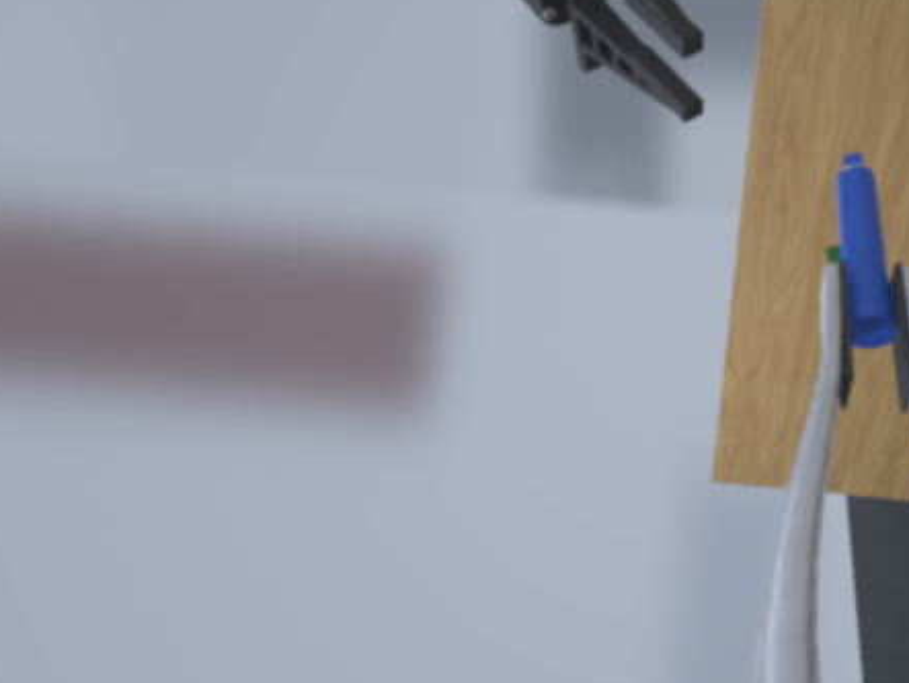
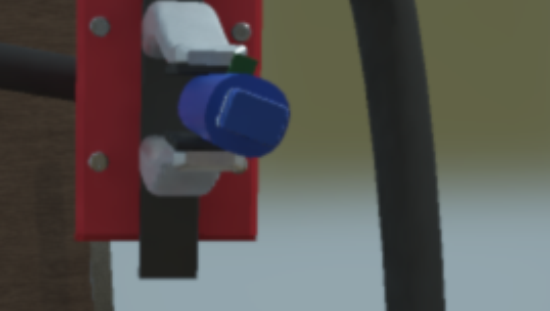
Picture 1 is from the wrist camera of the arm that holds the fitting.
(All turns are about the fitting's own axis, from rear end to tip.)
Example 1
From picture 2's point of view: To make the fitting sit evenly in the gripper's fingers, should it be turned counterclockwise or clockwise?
Counterclockwise
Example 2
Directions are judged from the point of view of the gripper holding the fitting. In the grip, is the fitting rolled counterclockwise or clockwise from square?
Counterclockwise
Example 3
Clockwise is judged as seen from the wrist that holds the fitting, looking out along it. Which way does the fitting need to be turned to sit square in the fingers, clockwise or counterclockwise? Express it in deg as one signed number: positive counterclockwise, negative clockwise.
-19
